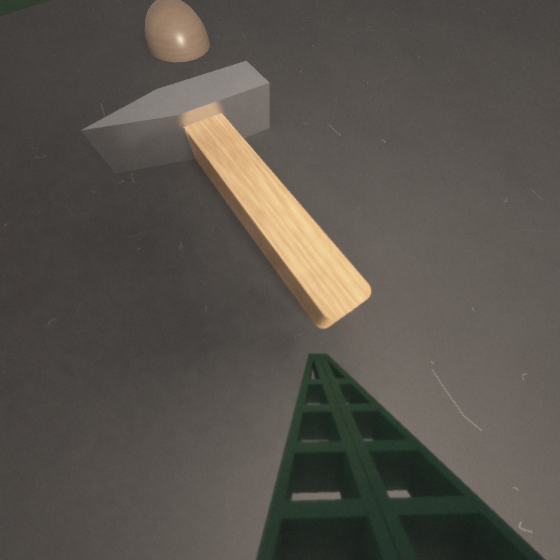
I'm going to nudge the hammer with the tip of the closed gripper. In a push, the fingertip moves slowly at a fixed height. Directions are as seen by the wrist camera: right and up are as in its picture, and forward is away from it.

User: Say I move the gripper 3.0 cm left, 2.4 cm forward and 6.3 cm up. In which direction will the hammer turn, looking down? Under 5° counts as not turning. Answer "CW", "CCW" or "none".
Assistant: none

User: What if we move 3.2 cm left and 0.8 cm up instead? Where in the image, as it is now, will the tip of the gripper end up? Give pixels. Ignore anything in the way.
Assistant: (241, 339)

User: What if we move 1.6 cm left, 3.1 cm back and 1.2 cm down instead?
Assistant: (278, 435)
